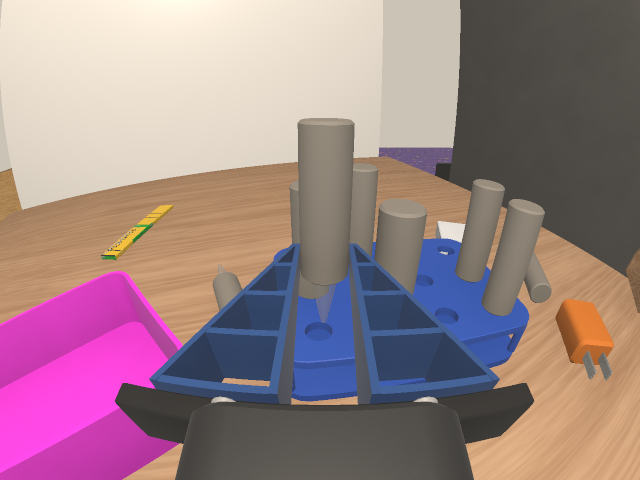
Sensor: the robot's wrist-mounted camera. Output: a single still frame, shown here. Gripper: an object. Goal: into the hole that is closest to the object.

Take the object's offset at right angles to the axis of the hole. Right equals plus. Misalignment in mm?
2.1 mm
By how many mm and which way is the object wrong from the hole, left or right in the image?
2.1 mm right
